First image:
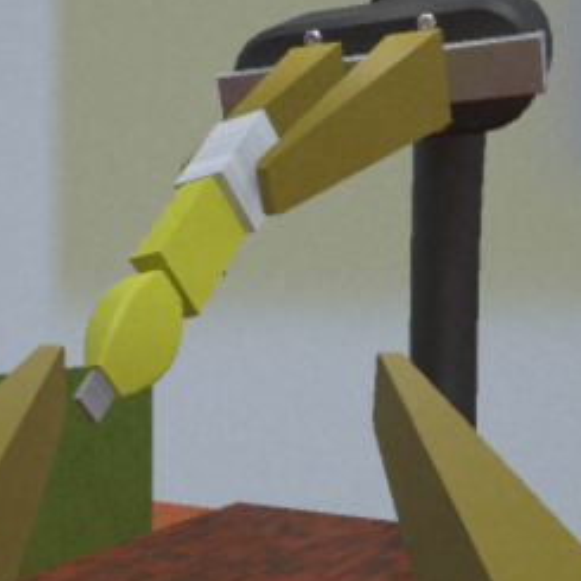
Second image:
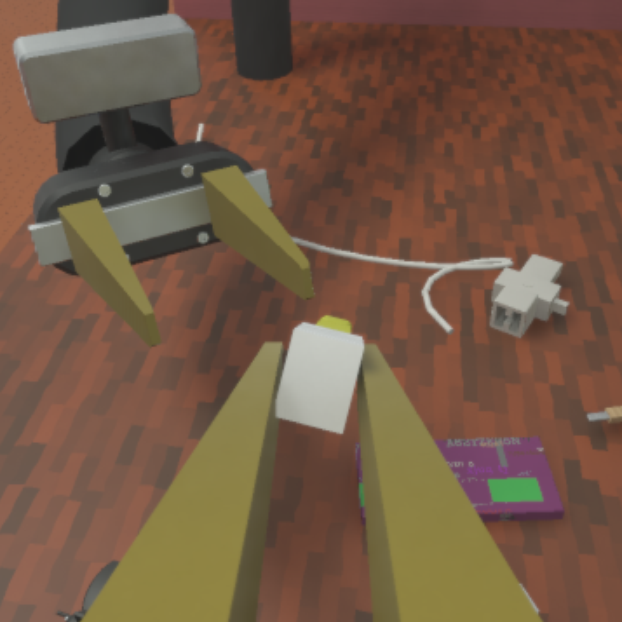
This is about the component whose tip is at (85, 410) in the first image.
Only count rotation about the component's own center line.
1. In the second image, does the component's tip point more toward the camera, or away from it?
away
